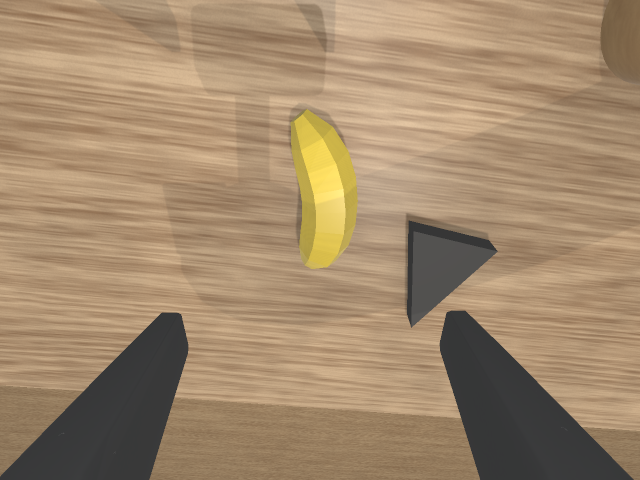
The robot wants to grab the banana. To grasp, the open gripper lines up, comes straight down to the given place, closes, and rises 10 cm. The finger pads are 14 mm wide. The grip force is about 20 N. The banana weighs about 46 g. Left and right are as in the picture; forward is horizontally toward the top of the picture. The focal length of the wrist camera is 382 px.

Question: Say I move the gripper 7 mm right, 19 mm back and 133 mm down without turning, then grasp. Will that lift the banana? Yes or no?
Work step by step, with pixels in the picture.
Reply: Open fingertips: (268, 191) and (382, 191)
Their height above the table: 7 mm
Way in: clear.
The fingers overlap it by 20 mm from their tips.
Width at the pads: 32 mm
Once gripped, the pads press on it about 5° from head-on.
Weight: about 46 g
Center of mass: (324, 201), 3 mm horizontally from the middle of where it's gripped
The pads can hold that.
Answer: Yes
